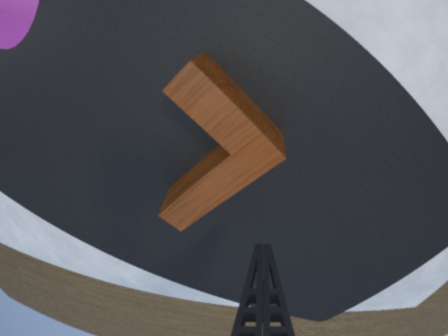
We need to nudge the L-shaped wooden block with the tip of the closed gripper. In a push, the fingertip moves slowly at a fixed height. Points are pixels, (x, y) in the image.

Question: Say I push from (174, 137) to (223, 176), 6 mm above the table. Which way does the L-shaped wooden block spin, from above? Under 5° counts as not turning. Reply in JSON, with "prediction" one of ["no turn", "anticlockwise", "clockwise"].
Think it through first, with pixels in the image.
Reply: In the image, it goes mostly right.
The center of mass is at (216, 152). Projected to the push's height, it's at (218, 145).
The push's line passes below the center of mass.
Pushing right, below the center of mass, turns it counterclockwise.
Answer: {"prediction": "anticlockwise"}
